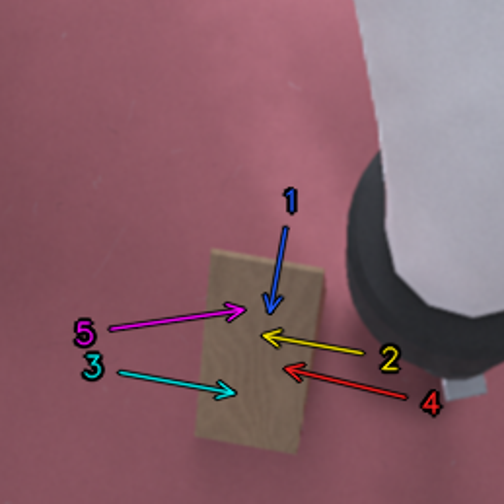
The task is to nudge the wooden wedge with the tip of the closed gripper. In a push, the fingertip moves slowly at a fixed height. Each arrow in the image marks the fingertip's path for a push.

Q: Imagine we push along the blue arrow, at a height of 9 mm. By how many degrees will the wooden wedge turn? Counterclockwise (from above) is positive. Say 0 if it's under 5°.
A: 0
